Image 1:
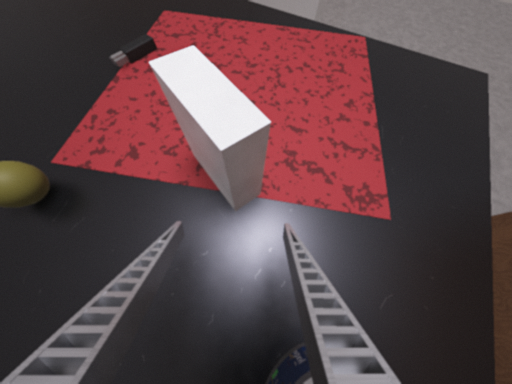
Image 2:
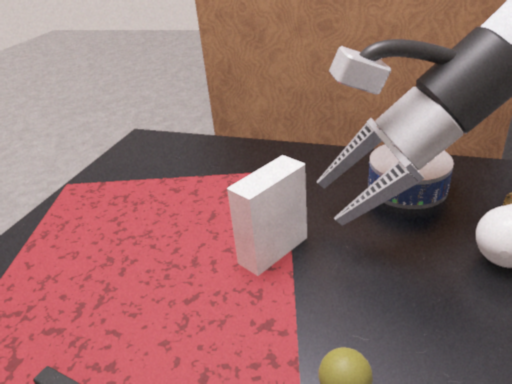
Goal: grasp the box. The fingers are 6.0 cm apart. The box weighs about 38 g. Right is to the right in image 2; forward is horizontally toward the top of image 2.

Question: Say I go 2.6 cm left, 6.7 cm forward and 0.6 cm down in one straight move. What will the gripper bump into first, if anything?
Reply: Nothing
